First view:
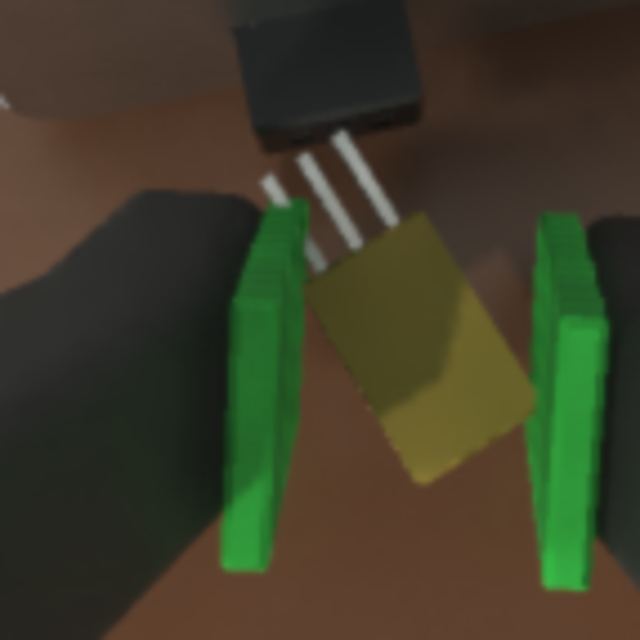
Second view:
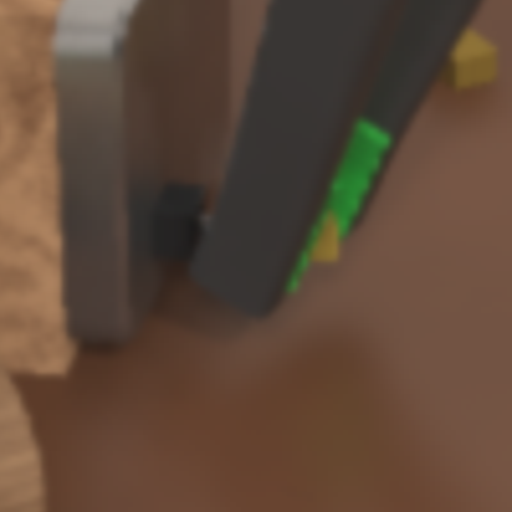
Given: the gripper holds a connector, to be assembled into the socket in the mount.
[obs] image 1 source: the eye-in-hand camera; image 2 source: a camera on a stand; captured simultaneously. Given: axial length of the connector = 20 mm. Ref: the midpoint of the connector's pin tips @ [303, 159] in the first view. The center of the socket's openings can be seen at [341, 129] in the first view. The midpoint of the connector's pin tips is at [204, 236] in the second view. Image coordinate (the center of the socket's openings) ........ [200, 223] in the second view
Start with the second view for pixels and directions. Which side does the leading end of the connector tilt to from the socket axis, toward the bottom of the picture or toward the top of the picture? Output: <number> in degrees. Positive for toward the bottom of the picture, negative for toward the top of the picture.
8

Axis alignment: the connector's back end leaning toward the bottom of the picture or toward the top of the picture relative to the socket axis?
up

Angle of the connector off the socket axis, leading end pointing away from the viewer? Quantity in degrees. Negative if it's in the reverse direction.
-19

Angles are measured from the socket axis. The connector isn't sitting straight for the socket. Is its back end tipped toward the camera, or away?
Away

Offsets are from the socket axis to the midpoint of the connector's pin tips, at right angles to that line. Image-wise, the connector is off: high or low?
Low

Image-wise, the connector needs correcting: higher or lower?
Higher

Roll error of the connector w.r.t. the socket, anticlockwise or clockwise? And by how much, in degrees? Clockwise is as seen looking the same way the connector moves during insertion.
0 degrees

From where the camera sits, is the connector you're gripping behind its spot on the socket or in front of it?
In front

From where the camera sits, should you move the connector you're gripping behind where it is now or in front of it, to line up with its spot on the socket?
Behind
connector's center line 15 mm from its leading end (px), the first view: [433, 370]
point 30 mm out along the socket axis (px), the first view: [445, 634]
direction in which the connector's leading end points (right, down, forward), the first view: [-0.53, -0.83, 0.18]
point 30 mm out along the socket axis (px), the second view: [390, 239]
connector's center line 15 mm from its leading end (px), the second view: [299, 231]
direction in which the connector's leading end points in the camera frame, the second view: [-0.98, 0.04, -0.18]
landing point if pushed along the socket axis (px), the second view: [196, 236]
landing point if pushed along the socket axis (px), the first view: [299, 140]

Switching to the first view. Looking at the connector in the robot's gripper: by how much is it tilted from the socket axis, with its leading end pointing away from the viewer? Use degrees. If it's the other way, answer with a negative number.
-2
